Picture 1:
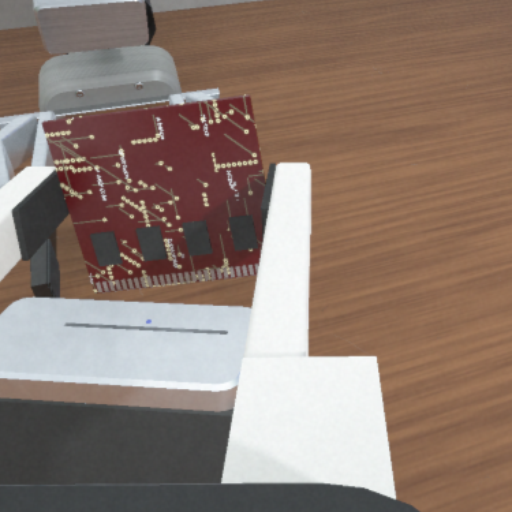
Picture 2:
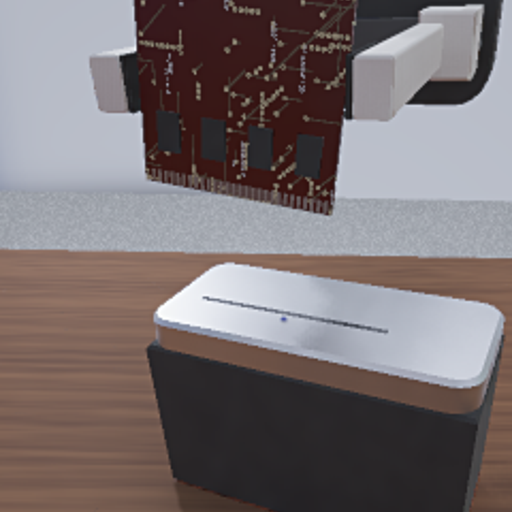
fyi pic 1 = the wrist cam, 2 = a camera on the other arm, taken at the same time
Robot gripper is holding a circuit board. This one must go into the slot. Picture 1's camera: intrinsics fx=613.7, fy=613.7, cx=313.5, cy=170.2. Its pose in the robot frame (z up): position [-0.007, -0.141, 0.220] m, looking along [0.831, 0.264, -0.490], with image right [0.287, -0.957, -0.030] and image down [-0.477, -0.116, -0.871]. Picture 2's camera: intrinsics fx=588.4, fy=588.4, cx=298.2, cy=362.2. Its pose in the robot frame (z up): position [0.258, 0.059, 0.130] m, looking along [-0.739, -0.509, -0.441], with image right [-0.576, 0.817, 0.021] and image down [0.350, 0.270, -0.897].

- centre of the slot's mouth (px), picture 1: (145, 328)
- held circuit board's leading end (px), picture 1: (187, 282)
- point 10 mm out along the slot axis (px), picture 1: (141, 304)
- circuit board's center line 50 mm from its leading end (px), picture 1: (150, 130)
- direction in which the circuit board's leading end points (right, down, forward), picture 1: [0.13, 0.92, 0.37]
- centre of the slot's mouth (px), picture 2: (289, 313)
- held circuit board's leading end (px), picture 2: (236, 196)
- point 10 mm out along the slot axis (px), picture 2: (287, 282)
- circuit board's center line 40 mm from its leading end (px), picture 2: (239, 43)
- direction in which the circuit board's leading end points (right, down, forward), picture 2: [-0.08, 0.82, 0.57]
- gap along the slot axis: 28.1 mm
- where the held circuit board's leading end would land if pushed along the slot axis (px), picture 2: (244, 283)
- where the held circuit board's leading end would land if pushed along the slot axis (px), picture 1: (195, 356)
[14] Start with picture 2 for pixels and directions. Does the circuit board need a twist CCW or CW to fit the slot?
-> It needs a 6° twist CW.
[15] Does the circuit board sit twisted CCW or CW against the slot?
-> It sits twisted 6° CCW.
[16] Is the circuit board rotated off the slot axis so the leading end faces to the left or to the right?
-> left
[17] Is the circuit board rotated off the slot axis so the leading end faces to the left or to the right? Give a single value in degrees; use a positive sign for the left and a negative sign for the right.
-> 6
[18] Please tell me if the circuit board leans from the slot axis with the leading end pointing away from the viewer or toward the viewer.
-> away
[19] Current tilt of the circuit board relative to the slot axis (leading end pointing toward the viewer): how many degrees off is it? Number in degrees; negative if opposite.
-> -2
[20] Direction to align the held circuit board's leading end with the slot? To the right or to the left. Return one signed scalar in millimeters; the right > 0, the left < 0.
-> 13.0
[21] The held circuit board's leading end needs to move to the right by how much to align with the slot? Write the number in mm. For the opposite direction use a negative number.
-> 13.0
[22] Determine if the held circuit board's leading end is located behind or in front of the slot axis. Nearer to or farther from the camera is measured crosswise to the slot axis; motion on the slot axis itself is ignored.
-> behind
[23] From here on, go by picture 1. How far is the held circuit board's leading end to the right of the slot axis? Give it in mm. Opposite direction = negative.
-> 15.3
